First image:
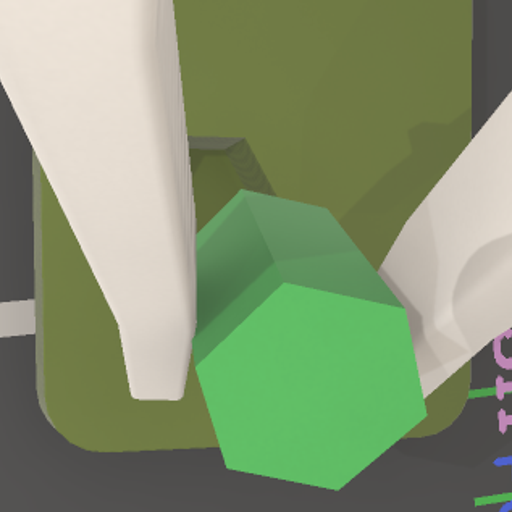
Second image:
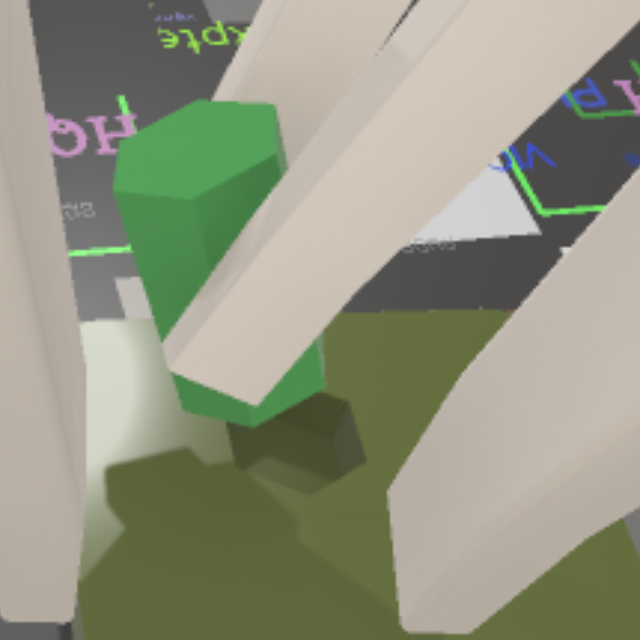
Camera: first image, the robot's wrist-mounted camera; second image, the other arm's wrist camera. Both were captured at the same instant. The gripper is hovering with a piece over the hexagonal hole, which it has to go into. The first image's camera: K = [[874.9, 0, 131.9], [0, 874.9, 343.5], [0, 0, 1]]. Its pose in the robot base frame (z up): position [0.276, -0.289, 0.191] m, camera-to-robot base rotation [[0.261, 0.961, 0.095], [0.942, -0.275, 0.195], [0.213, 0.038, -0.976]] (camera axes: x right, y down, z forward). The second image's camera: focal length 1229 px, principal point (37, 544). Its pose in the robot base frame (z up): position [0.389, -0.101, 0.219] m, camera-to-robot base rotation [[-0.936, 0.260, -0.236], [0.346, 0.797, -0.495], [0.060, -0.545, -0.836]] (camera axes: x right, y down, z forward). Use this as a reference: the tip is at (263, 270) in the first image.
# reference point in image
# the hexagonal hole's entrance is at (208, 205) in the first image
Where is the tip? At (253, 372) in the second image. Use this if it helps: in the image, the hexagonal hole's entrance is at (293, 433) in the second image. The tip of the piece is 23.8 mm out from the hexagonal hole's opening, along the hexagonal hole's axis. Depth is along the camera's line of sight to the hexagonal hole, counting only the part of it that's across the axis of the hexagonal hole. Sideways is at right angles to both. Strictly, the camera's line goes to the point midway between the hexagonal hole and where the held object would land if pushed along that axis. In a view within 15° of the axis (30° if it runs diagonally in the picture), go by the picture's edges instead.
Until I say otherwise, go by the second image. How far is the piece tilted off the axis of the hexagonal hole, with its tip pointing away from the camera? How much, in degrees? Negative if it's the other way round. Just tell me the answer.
-2
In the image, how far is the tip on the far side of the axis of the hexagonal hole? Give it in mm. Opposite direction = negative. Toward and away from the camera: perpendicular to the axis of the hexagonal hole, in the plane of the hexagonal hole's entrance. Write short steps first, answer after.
The second image: tip at (253, 372), hexagonal hole at (293, 433)
The first image: tip at (263, 270), hexagonal hole at (208, 205)
Let g be the gap along the axis, d the offset away from the second image's camera, and s the offset to the right in the second image
s ≈ -11.7 mm
In the second image it looks 8.5 mm out along the axis: 0.66 g + 0.75 d + 0.03 s = 8.5
In the first image it looks 5.2 mm out along the axis: 0.32 g - 0.65 d + 0.69 s = 5.2
Solving: g = 23.5 mm, d = -8.9 mm
=> -8.9
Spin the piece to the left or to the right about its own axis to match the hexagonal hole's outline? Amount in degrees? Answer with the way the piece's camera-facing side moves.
11° right
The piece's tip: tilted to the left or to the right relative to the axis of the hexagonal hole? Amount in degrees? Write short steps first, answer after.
Tip at (253, 372)
50 mm back along its center line: (194, 147)
If it were straight, that would be at (317, 167)
The difference has a component of 125.2 px to the left
At about 6.09 px/mm, that's 125.2 / 6.09 = 20.6 mm
Its tail end leans asin(20.6 / 50) = 24° that way, so its tip points to the right
=> 24° right
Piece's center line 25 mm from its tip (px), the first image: (283, 320)
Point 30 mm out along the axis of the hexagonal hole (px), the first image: (259, 185)
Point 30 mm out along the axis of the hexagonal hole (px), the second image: (330, 337)
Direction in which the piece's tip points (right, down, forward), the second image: [0.32, 0.66, 0.68]
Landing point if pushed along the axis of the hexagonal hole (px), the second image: (230, 447)
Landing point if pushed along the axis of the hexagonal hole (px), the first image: (222, 275)
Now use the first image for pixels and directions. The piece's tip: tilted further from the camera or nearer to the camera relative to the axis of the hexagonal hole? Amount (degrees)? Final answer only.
18° further
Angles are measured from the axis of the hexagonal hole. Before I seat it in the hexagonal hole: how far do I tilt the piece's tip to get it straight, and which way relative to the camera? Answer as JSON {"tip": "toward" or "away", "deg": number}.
{"tip": "toward", "deg": 18}
